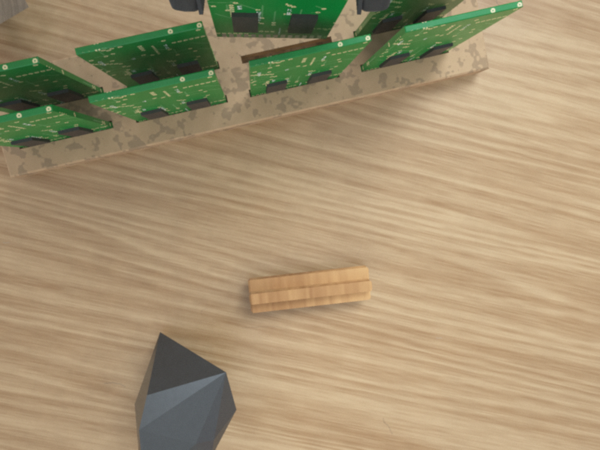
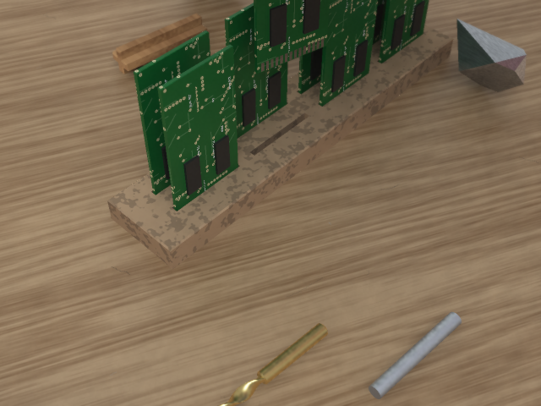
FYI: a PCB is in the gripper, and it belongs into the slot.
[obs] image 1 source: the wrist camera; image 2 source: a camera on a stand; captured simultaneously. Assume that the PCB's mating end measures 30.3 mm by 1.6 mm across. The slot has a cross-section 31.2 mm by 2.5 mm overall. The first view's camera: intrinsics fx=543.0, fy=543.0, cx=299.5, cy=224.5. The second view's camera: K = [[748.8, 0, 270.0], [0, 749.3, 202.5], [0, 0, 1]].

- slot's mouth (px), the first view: [286, 49]
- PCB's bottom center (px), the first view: [272, 35]
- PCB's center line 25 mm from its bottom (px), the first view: [275, 9]
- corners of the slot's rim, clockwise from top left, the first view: [240, 56], [330, 36], [332, 43], [242, 63]
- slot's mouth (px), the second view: [280, 133]
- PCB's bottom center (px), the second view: [291, 58]
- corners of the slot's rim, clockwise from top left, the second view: [249, 152], [304, 112], [309, 115], [254, 155]
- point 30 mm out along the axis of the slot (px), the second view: [281, 70]
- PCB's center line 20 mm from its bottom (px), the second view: [292, 10]
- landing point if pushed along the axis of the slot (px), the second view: [289, 124]
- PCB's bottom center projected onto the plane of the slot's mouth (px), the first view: [269, 57]
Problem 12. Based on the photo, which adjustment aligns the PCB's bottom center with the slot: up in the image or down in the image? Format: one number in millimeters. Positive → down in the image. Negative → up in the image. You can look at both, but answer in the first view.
-2.5
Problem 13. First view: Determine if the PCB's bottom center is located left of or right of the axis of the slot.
left
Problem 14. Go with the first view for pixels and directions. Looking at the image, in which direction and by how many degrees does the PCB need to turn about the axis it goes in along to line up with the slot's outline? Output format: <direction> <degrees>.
counterclockwise 13
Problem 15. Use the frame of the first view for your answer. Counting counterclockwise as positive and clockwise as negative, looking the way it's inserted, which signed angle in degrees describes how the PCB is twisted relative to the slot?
-13°
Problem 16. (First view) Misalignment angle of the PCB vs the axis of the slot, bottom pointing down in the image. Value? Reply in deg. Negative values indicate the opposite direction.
0
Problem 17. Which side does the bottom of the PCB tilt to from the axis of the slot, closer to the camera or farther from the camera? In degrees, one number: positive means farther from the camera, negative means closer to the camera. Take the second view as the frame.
0
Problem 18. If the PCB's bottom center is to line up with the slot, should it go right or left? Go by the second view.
left
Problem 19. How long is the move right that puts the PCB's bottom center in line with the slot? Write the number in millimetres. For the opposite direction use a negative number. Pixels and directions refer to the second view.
-3.5
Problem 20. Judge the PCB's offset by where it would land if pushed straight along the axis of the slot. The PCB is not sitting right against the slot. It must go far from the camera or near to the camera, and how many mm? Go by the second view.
Near to the camera, by 5.5 mm.
